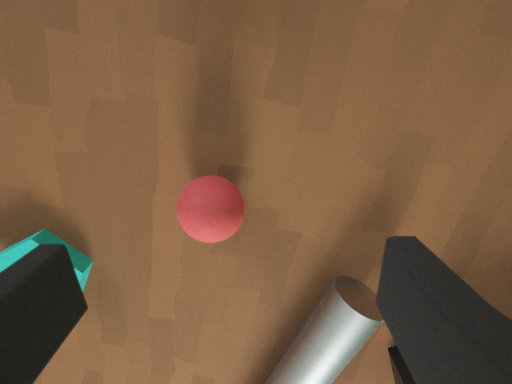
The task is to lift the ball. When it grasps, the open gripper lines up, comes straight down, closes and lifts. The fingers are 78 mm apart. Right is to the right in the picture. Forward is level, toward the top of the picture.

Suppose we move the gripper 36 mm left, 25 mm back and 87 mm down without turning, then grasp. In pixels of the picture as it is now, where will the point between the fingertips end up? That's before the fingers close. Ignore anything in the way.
[183, 209]

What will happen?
It's held firmly, and lifts cleanly.
